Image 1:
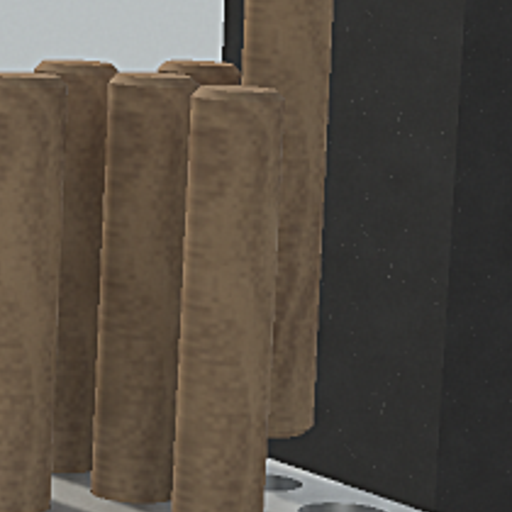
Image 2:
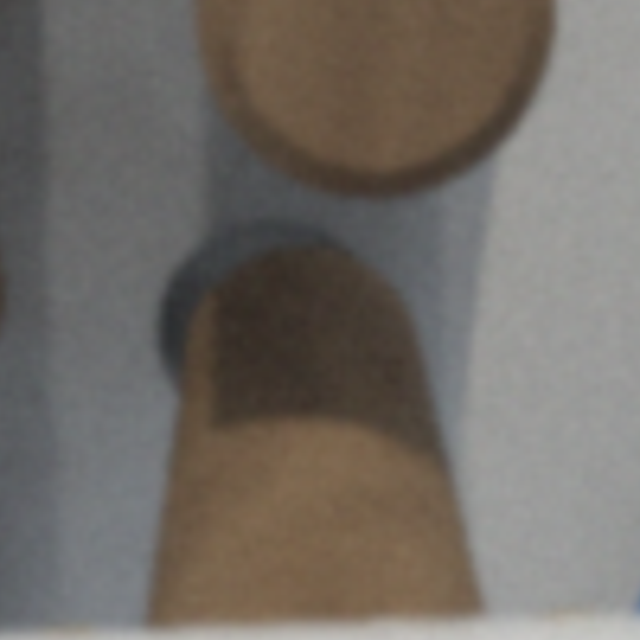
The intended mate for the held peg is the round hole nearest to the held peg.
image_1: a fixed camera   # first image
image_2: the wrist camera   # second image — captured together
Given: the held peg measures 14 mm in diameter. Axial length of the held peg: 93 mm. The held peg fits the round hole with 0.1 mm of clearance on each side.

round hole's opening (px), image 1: (258, 482)
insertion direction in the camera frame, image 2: [-0.02, -0.31, 0.95]
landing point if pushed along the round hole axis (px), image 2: (298, 334)
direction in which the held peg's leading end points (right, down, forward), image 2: [0.01, -0.33, 0.94]
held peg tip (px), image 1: (269, 430)
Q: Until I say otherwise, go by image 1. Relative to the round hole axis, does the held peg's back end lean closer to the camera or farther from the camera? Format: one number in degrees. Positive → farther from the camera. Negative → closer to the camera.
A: -1
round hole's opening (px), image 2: (270, 333)
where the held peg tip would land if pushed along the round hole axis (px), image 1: (267, 481)
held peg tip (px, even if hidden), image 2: (303, 359)
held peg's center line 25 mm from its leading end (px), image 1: (276, 279)
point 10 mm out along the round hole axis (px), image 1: (261, 422)
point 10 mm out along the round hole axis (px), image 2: (274, 362)
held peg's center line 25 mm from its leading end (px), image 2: (307, 454)
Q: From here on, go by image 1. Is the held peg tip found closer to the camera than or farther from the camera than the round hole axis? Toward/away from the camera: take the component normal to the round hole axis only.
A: farther
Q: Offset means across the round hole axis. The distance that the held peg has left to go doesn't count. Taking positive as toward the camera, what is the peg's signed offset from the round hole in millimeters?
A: -1.1 mm
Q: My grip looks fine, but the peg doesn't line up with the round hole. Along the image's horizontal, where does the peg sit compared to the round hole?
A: To the right of it.
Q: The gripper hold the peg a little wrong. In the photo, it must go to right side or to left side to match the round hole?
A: Left side
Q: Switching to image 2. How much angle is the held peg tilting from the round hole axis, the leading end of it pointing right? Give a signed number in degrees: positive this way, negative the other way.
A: 1
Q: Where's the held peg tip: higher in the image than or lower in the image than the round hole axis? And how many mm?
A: 0.1 mm lower
